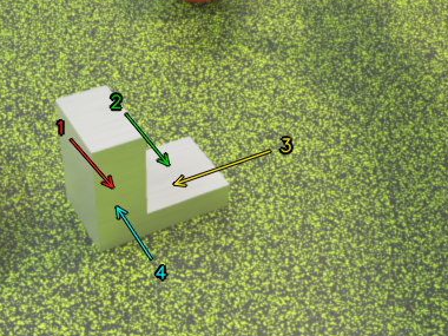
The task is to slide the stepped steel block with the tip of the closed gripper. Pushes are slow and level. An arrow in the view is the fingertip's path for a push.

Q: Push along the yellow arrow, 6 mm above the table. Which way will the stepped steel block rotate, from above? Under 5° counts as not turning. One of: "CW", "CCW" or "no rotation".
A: no rotation

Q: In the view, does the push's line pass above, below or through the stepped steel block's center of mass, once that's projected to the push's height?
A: Through it

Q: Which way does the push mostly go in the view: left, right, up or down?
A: left

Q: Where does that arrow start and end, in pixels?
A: From (270, 151) to (175, 184)
